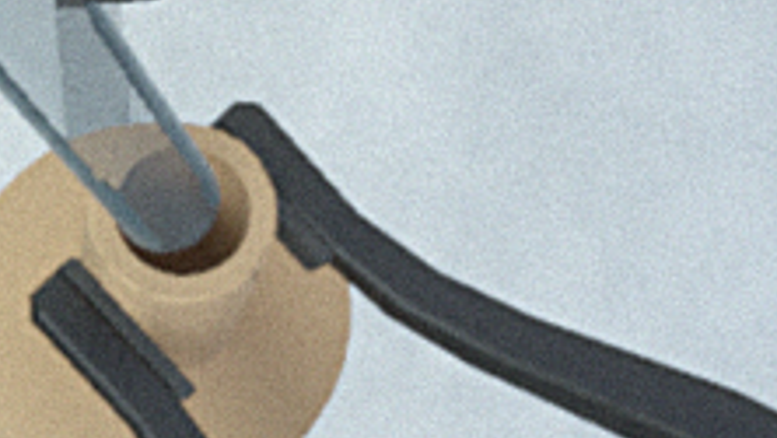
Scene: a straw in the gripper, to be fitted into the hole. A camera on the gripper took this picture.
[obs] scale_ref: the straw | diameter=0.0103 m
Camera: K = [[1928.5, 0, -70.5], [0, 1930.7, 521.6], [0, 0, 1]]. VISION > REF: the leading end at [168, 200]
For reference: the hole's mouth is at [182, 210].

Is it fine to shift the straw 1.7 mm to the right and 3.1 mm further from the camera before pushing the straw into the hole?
Not yet. Tilt the straw's rear end 17° to the right and 7° further from the camera, pivoting on its leading end. Then make that move, and push it straight in.

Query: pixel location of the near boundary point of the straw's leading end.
[155, 250]

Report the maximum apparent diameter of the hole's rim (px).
137

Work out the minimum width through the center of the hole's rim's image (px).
129

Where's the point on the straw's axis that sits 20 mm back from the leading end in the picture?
[117, 134]

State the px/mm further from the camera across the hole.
9.3

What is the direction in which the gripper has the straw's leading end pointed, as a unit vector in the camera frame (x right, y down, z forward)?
[0.34, 0.13, 0.93]

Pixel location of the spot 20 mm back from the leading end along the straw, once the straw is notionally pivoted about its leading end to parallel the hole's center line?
[189, 121]

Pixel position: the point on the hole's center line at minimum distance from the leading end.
[193, 175]

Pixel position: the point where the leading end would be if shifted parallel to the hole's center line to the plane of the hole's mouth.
[158, 234]

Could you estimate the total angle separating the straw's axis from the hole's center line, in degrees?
18
